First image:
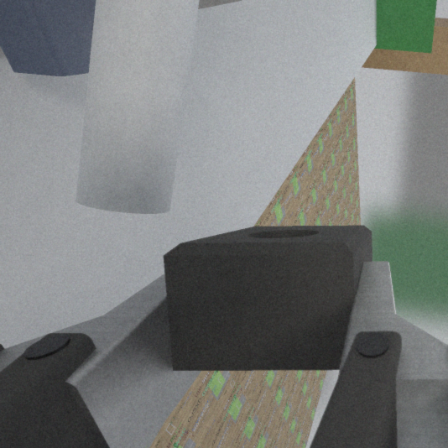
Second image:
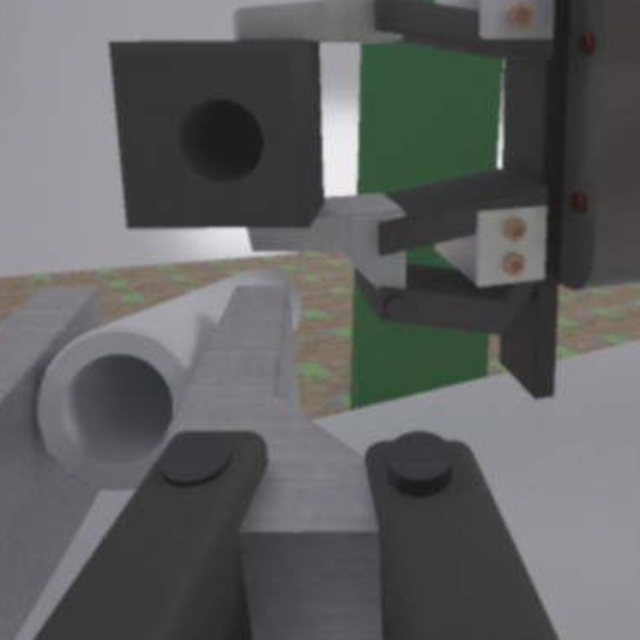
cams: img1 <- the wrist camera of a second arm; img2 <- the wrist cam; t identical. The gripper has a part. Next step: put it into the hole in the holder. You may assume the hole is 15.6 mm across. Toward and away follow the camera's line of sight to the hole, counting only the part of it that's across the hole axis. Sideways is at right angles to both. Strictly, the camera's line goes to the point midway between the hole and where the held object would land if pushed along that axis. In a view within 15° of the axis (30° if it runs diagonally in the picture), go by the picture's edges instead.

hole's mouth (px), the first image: [284, 233]
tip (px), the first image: [126, 205]
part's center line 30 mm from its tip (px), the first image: [144, 56]
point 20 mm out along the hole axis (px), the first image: [280, 145]
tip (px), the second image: [260, 309]
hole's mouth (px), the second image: [221, 141]
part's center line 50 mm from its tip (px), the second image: [165, 375]
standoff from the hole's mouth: 7.1 mm
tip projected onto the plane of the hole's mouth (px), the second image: [268, 295]
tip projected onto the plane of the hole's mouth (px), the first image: [129, 238]

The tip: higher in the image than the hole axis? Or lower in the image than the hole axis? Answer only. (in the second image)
lower

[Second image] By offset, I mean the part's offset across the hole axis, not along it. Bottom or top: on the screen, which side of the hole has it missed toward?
bottom

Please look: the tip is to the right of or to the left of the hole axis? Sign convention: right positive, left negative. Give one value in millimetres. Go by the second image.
7.4

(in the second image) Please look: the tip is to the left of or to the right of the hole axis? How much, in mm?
right, 7.4 mm

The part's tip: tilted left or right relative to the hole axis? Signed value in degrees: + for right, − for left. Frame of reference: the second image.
-1

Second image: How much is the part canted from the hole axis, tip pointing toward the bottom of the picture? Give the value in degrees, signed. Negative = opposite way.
13
